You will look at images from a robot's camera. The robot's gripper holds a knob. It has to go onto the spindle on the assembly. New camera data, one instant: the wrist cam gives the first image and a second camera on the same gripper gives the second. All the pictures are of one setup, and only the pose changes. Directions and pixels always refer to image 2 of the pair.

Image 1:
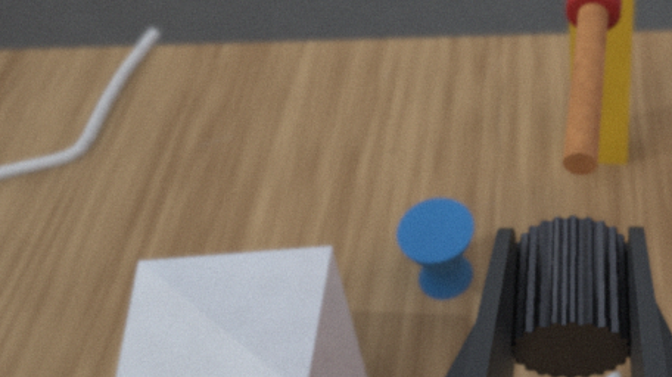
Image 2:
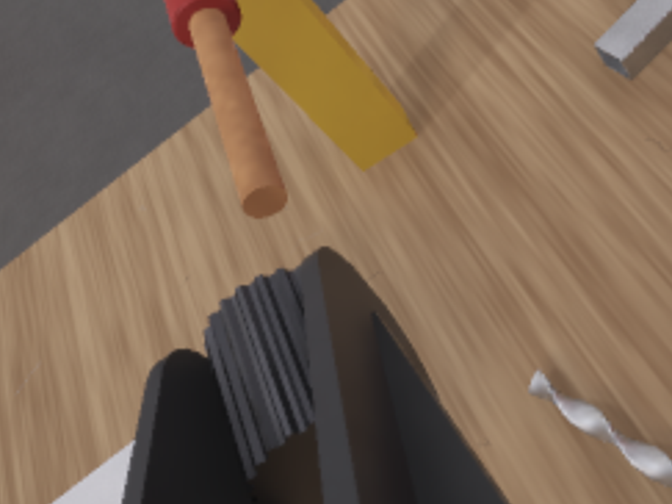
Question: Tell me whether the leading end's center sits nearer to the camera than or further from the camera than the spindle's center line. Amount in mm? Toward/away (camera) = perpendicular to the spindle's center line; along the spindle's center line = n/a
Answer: Nearer, 8 mm
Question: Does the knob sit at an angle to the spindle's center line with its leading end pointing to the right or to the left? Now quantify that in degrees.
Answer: Left, 4°
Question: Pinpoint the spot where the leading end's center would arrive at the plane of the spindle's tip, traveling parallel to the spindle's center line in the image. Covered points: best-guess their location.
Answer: (234, 172)

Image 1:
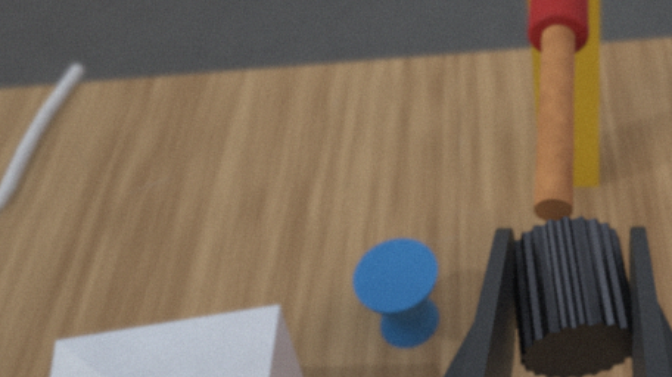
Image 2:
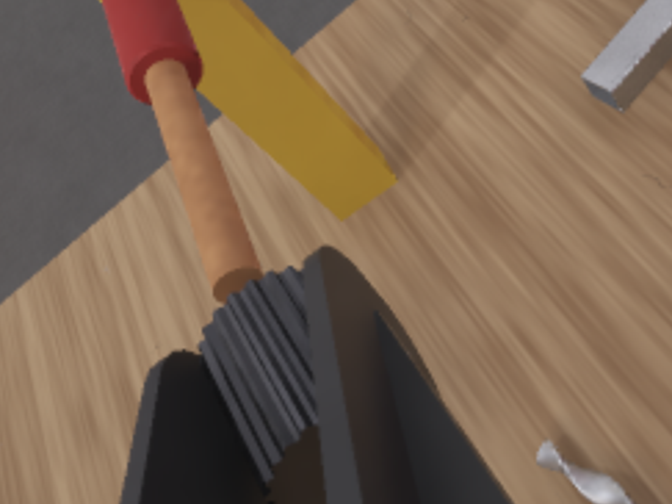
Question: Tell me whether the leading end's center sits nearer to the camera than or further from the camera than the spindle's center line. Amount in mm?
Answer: Nearer, 1 mm
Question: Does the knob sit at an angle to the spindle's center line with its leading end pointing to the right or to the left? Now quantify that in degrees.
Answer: Left, 8°
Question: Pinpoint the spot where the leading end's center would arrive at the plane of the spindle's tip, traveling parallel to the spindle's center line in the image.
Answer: (252, 277)

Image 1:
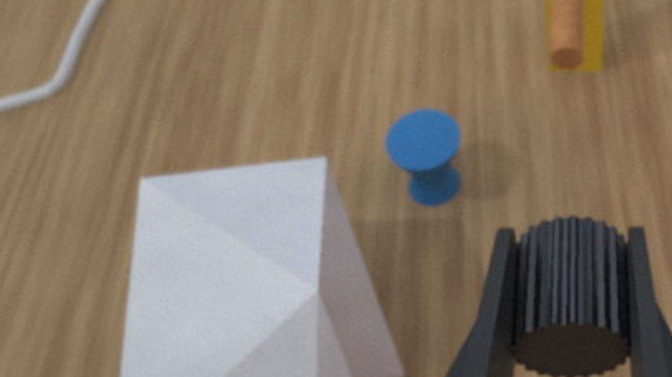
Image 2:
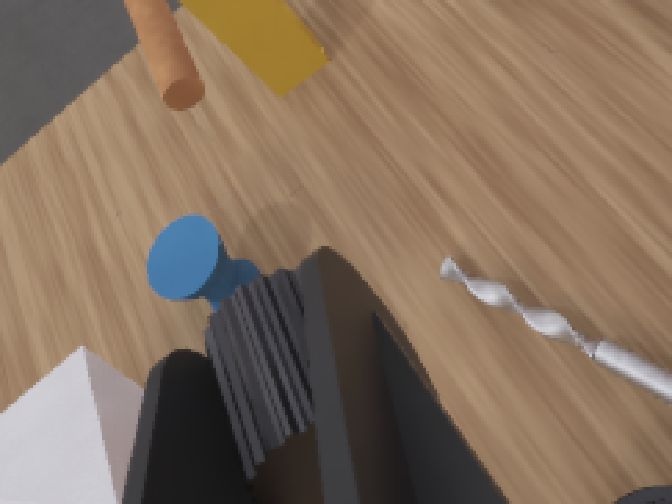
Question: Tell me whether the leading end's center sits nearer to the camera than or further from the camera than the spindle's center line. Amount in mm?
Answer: Nearer, 4 mm
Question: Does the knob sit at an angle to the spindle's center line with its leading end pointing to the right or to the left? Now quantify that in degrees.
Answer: Right, 2°
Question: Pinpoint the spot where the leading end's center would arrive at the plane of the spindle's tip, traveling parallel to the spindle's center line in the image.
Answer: (176, 76)

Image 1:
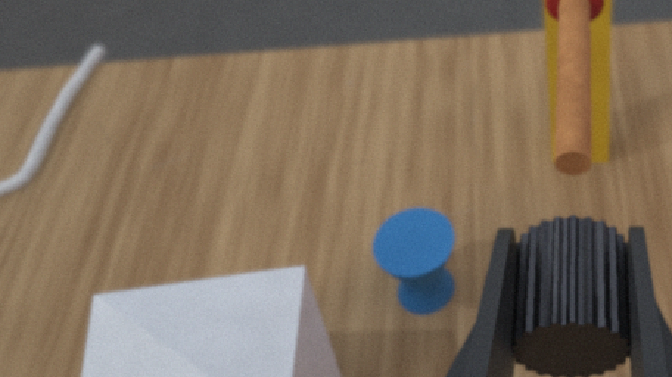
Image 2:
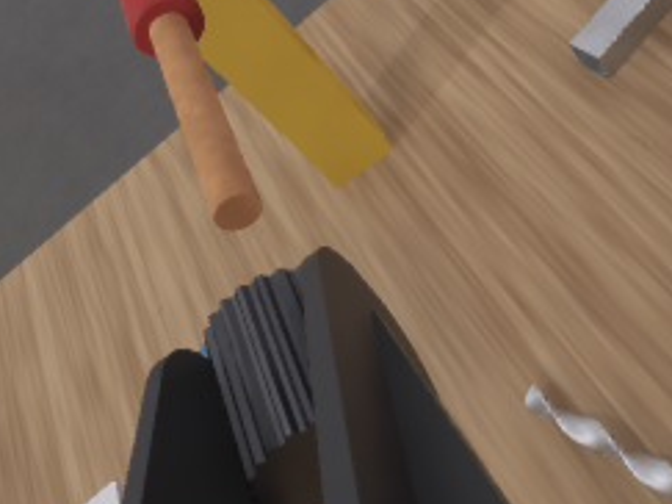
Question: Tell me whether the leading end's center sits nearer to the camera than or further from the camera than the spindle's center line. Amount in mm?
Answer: 0 mm
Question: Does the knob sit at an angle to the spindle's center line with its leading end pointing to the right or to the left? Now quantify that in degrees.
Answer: 0°
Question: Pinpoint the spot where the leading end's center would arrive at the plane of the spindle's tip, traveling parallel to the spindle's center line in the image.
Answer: (238, 212)

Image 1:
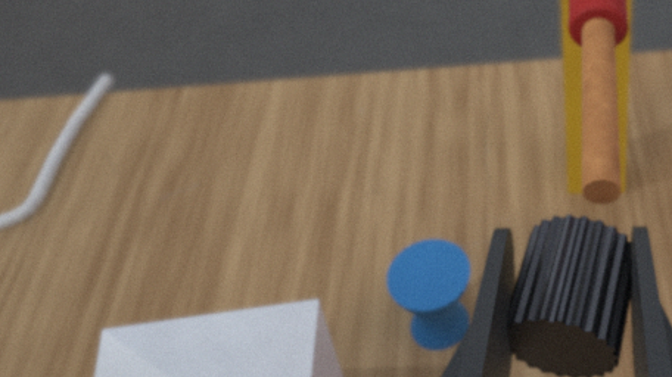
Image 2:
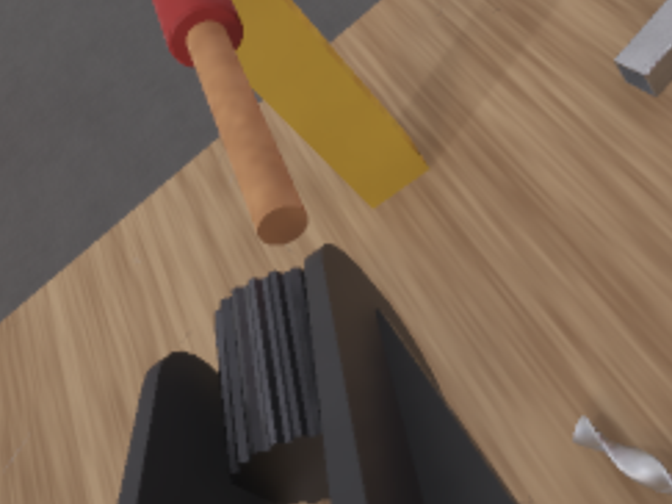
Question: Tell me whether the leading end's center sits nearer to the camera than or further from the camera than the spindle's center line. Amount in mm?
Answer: Further, 2 mm
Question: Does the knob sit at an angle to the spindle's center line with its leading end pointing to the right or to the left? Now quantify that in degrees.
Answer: Right, 10°
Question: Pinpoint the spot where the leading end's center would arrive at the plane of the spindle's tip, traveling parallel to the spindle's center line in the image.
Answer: (265, 242)
